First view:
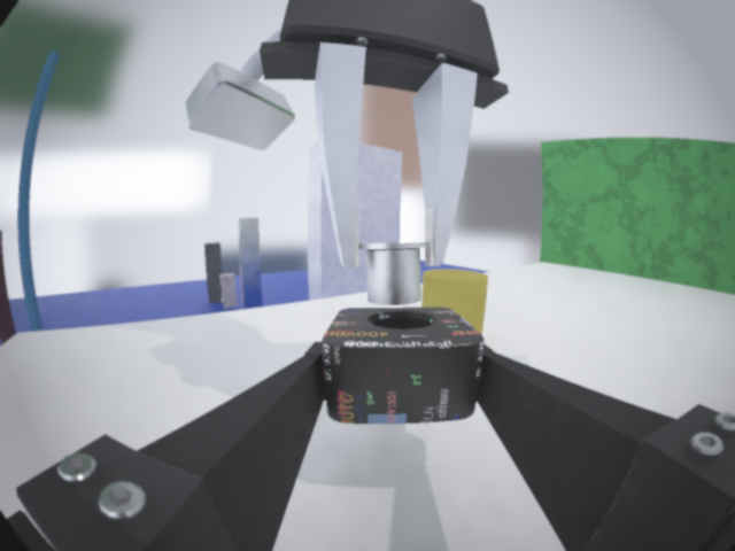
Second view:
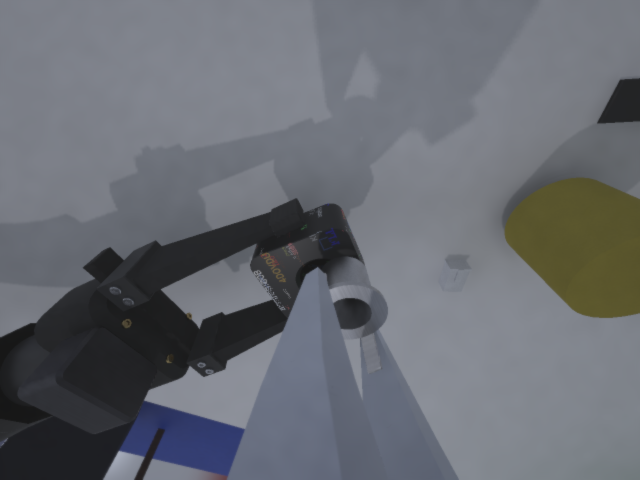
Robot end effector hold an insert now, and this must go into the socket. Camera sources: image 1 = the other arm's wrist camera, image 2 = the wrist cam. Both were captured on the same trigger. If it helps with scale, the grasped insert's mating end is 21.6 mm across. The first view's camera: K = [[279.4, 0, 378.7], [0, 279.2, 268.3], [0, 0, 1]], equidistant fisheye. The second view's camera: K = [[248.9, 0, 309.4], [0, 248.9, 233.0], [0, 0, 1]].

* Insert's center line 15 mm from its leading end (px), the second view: [346, 299]
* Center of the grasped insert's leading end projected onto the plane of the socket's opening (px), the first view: [394, 312]
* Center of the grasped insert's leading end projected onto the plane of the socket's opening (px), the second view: [342, 268]

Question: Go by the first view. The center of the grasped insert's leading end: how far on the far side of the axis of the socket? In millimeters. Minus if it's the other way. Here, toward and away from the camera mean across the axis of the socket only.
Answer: 11.2

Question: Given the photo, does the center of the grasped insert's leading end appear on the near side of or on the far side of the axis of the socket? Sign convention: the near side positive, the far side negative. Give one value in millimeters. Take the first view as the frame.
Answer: -11.2
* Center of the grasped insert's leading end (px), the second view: [343, 275]
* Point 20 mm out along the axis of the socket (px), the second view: [323, 311]
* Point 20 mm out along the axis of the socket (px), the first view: [402, 264]

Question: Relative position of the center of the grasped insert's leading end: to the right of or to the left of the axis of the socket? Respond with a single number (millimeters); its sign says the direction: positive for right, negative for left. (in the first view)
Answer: -3.1

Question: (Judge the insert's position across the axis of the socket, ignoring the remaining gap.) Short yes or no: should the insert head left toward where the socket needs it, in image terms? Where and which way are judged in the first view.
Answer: No
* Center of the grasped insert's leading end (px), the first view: [394, 299]
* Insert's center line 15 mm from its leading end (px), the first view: [393, 262]
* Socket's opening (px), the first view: [402, 319]
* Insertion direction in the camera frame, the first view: [0.00, 1.00, 0.08]
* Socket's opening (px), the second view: [321, 279]

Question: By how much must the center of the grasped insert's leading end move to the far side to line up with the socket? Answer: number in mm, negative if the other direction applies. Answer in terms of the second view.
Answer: 5.5

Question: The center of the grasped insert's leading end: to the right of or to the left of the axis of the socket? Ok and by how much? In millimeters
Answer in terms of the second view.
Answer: Right, 10.3 mm

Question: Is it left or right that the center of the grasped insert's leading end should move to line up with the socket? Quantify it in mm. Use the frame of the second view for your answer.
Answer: Left, 10.3 mm
